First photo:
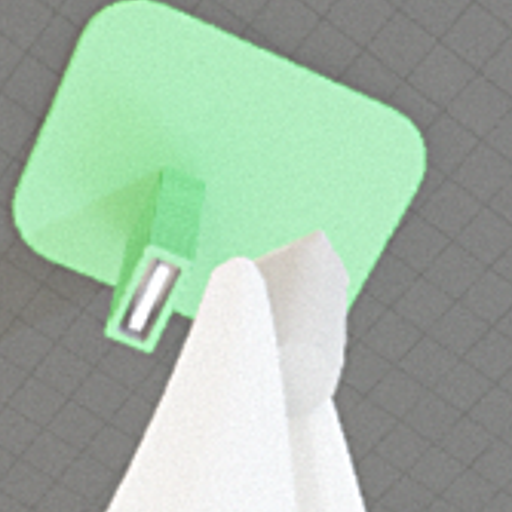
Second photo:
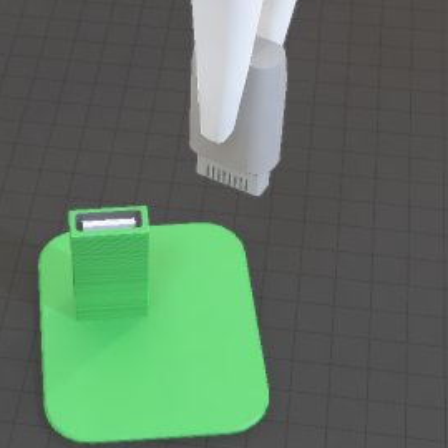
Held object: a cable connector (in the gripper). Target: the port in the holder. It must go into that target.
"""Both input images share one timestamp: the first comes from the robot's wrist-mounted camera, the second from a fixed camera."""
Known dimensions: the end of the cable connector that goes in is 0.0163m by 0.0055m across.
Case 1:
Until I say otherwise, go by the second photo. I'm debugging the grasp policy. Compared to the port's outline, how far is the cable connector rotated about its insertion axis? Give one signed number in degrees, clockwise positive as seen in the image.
35.8°
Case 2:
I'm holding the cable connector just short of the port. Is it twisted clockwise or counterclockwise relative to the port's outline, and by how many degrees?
Clockwise, 35.8 degrees.
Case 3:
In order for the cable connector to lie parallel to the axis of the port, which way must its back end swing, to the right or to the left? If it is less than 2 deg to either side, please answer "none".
none
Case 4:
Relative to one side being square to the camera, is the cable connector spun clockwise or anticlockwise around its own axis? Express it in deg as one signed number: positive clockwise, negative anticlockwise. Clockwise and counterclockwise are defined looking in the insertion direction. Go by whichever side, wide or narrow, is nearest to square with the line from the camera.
26.1
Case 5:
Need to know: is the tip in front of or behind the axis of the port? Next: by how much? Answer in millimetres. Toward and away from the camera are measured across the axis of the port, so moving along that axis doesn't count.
in front, 9.0 mm
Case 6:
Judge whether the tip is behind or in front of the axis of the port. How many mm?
in front, 9.0 mm
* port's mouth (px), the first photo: (148, 300)
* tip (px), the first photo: (281, 265)
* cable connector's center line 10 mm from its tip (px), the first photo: (276, 295)
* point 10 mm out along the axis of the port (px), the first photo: (143, 329)
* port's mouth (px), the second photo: (108, 220)
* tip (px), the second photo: (232, 178)
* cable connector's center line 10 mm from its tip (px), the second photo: (234, 144)
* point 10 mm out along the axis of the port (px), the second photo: (107, 192)
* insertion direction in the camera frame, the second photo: [0.03, 0.61, 0.79]
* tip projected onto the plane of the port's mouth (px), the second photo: (226, 250)
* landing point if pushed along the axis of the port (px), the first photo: (282, 195)
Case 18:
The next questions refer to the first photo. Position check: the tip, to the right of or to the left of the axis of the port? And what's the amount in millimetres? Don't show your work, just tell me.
right, 20.4 mm
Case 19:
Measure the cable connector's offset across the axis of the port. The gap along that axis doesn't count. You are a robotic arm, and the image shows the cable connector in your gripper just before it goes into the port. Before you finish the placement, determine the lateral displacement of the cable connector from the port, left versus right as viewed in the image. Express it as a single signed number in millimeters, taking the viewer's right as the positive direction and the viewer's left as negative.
+20.4 mm
